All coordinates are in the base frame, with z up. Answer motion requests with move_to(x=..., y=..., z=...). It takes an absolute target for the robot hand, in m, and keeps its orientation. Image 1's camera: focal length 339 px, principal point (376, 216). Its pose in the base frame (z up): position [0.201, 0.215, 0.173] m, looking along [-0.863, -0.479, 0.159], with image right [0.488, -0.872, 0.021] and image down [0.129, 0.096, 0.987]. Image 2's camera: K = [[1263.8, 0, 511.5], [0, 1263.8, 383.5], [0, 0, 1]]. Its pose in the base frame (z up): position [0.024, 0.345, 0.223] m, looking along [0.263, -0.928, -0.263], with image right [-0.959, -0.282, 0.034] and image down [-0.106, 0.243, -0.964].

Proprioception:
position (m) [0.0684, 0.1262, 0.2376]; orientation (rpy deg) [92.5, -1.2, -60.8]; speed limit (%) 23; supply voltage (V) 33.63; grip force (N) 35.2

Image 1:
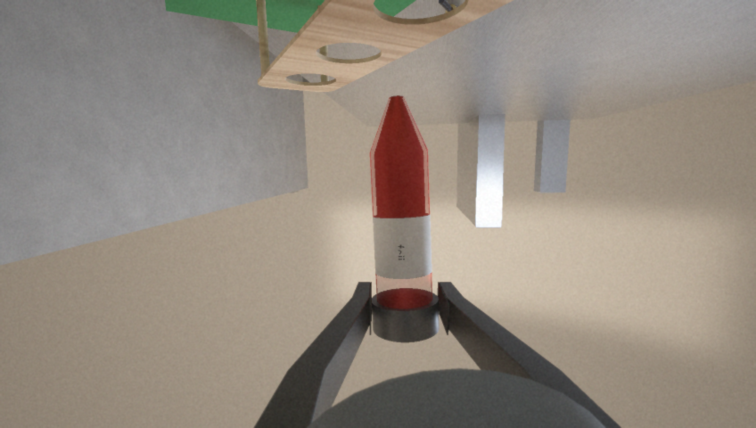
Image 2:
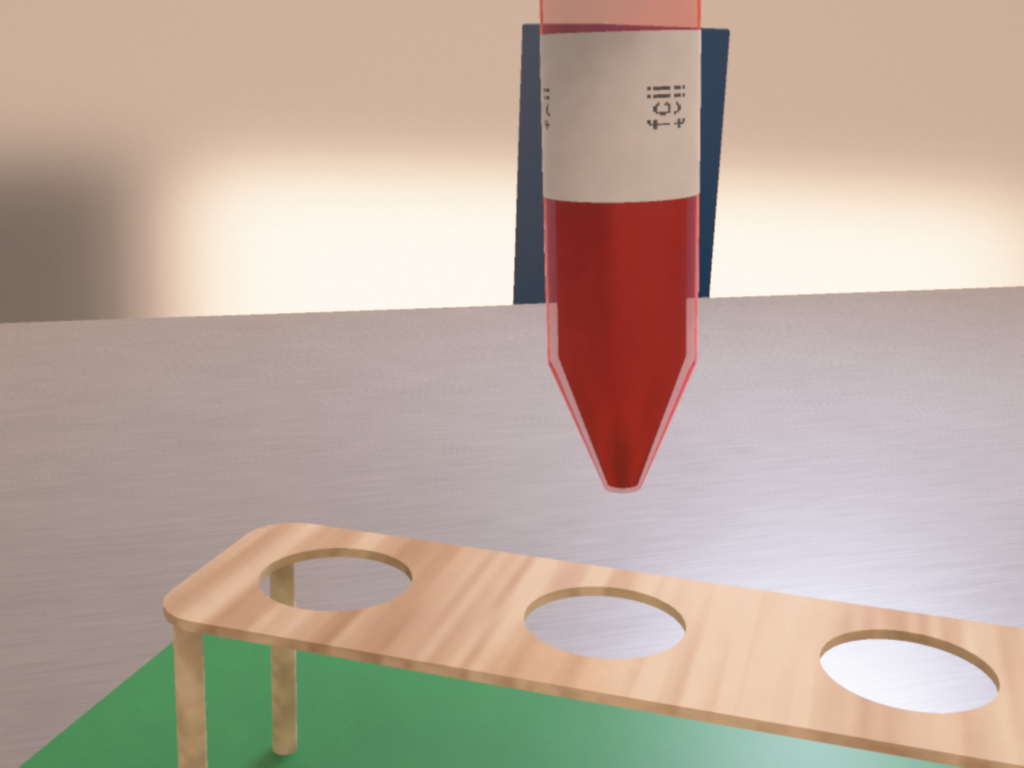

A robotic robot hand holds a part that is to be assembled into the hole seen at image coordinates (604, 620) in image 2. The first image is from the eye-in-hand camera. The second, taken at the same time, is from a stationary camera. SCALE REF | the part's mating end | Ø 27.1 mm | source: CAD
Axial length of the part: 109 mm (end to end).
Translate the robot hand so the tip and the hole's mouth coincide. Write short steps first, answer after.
Now at [0.0684, 0.1262, 0.2376]
Move by [-0.0023, 0.0221, -0.0165]
x: 0.0684 - 0.0023 = 0.0661
y: 0.1262 + 0.0221 = 0.1483
z: 0.2376 - 0.0165 = 0.2211
So: move_to(x=0.0661, y=0.1483, z=0.2211)

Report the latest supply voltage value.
33.63 V

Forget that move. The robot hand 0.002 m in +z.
move_to(x=0.0684, y=0.1262, z=0.2396)
